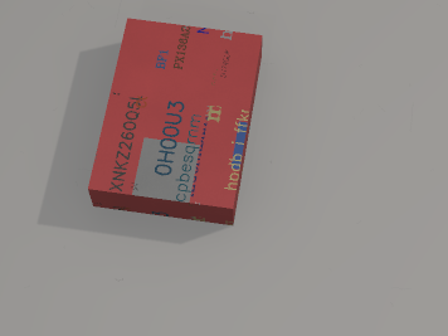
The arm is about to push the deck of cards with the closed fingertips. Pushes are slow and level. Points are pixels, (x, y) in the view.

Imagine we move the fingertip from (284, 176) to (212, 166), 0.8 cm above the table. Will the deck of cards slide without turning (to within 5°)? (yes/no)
no
